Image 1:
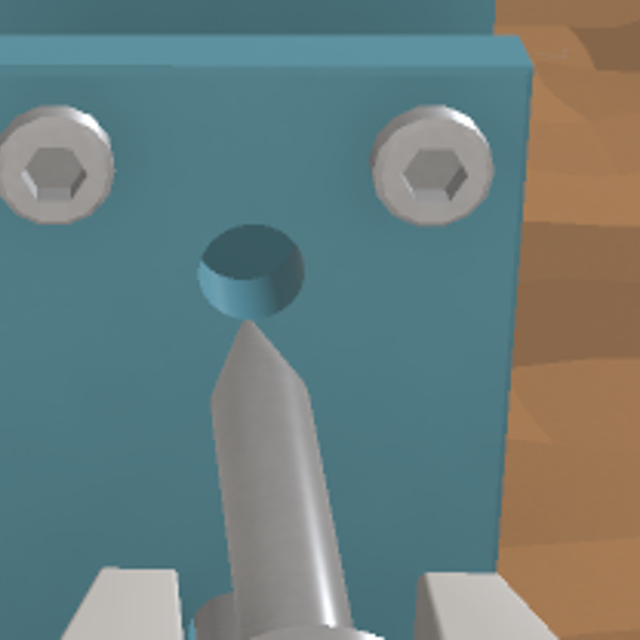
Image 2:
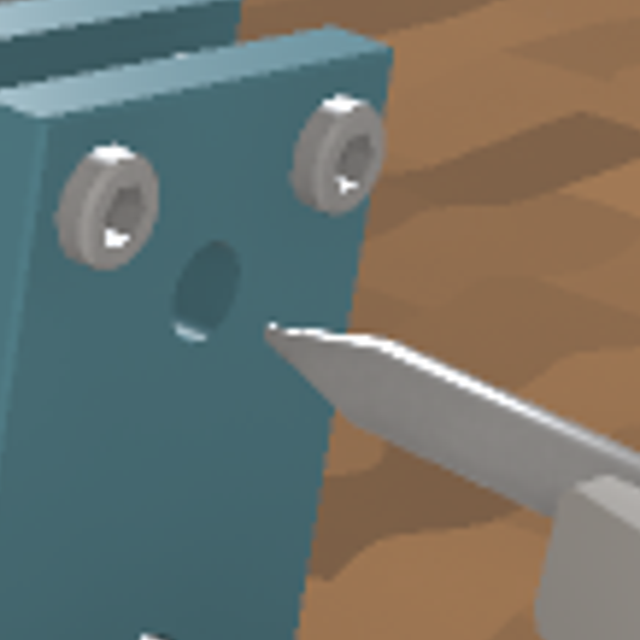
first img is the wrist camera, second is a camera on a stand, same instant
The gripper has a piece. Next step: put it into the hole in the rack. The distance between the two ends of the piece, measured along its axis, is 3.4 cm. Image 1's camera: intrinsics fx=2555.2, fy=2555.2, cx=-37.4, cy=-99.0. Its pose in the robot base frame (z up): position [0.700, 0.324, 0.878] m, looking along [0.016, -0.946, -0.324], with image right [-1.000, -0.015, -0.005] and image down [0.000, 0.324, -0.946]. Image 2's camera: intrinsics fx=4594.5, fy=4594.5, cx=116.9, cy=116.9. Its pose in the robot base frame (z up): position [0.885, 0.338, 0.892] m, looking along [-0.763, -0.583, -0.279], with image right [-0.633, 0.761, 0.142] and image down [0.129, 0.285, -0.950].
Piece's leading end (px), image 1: (247, 326)
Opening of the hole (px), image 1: (251, 272)
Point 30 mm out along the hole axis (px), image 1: (312, 578)
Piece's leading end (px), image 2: (267, 332)
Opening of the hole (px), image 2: (206, 291)
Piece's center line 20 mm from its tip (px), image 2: (557, 467)
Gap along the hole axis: 5.1 mm
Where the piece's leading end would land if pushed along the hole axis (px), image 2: (197, 304)
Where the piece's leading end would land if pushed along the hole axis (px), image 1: (239, 282)
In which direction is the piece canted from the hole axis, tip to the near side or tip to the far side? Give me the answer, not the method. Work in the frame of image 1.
Near side
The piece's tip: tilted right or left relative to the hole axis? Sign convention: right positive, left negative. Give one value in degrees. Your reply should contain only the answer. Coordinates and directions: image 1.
+1
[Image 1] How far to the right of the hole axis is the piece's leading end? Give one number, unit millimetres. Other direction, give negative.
-0.8
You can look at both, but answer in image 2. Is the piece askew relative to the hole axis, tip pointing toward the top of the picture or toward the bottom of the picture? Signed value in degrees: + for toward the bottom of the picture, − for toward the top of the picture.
-3
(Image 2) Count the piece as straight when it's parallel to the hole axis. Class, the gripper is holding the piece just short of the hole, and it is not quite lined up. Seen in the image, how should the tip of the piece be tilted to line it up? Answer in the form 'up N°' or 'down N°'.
down 3°
